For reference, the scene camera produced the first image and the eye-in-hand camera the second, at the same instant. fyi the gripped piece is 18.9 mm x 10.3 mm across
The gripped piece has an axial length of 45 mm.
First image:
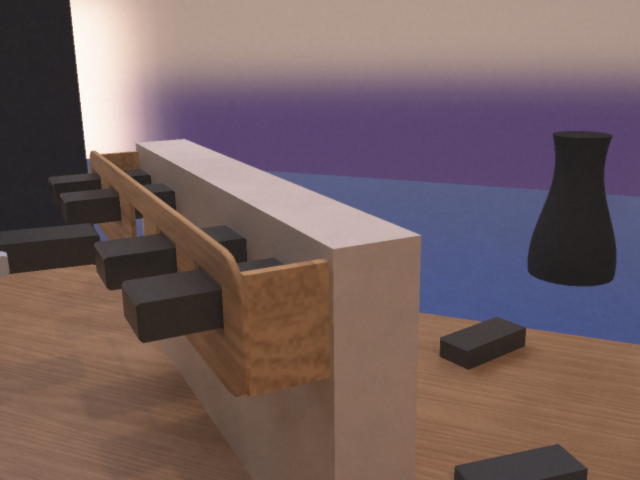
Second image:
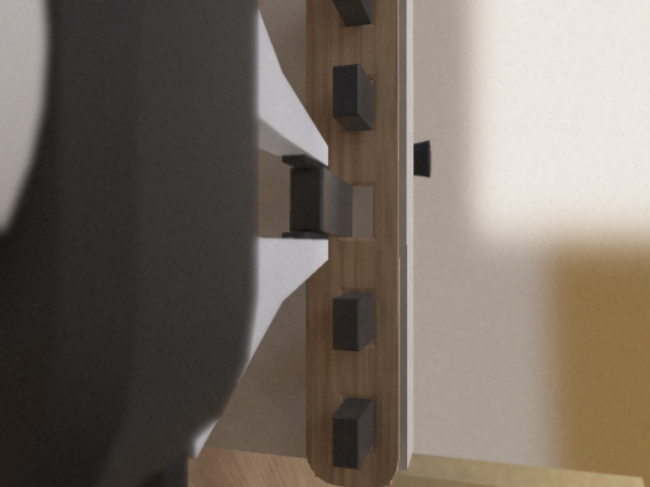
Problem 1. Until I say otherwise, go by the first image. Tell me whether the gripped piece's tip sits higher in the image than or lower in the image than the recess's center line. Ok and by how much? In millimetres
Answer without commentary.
4 mm lower
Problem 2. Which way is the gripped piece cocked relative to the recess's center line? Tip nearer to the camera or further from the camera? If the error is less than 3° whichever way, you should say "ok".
ok
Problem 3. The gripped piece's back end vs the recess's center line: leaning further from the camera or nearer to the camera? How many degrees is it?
0.9° further
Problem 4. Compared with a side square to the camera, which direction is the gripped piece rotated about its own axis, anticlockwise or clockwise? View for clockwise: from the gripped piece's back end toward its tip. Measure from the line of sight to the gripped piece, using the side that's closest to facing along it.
clockwise
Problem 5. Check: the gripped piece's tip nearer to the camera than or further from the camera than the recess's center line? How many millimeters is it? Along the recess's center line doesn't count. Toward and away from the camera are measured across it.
0 mm
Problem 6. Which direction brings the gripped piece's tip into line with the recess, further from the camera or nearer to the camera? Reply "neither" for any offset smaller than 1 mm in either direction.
neither
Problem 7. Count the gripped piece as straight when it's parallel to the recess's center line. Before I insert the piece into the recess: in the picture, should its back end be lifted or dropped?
Dropped
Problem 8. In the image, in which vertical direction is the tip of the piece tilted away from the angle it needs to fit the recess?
Down
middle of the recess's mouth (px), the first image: [137, 226]
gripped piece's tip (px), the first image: [97, 242]
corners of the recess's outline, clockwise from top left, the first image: [130, 205], [142, 216], [144, 248], [132, 235]
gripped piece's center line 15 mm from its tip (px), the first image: [53, 247]
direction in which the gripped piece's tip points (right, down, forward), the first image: [0.90, -0.11, 0.41]
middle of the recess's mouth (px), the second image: [357, 211]
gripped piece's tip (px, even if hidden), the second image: [339, 212]
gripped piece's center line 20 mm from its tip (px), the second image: [326, 207]
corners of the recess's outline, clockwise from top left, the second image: [343, 186], [372, 185], [372, 236], [343, 236]
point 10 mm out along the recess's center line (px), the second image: [352, 209]
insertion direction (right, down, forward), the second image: [0.27, 0.01, 0.96]
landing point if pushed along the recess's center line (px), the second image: [348, 214]
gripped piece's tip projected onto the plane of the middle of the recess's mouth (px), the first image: [138, 237]
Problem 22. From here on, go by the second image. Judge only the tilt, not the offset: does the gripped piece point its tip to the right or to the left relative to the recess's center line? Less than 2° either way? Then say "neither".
neither
